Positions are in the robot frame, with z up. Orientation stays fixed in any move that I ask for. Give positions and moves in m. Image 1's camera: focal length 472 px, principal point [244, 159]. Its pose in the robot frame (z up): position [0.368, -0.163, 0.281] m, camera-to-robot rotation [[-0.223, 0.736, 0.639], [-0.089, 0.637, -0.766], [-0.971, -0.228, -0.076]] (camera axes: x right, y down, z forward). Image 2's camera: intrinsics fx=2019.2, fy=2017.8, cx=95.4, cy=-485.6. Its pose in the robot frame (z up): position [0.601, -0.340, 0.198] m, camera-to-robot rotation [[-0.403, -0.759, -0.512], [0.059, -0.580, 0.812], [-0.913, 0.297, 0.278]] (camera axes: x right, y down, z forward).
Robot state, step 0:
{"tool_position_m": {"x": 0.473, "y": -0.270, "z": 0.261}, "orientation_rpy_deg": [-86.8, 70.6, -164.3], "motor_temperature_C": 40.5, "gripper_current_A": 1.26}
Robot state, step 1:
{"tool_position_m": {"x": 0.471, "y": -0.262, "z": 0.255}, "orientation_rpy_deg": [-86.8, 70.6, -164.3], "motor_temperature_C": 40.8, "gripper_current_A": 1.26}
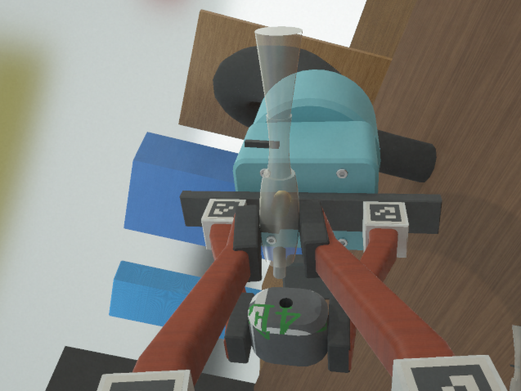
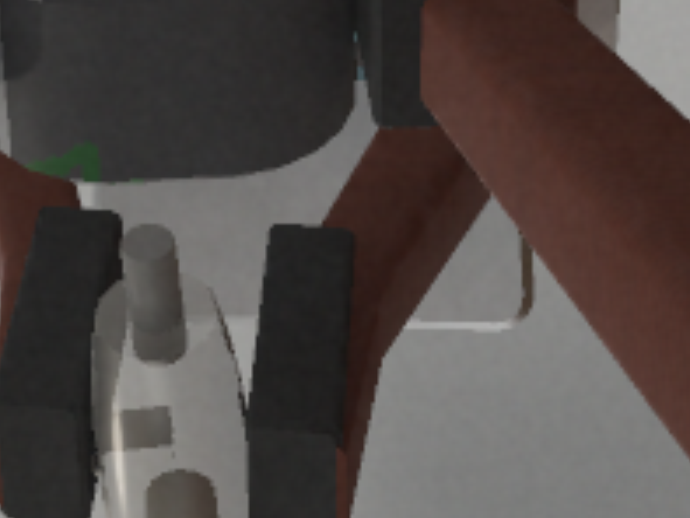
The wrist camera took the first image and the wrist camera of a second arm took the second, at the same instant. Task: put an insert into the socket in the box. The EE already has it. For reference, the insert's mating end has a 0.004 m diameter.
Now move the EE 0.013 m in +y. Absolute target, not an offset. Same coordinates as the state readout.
{"x": 0.471, "y": -0.249, "z": 0.255}

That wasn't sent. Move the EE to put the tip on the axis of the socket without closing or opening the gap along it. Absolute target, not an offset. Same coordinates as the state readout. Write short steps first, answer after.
Now at {"x": 0.471, "y": -0.262, "z": 0.255}
Move by {"x": 0.000, "y": 0.000, "z": -0.001}
x: 0.471 + 0.000 = 0.471
y: -0.262 + 0.000 = -0.262
z: 0.255 - 0.001 = 0.254
Final answer: {"x": 0.471, "y": -0.262, "z": 0.254}
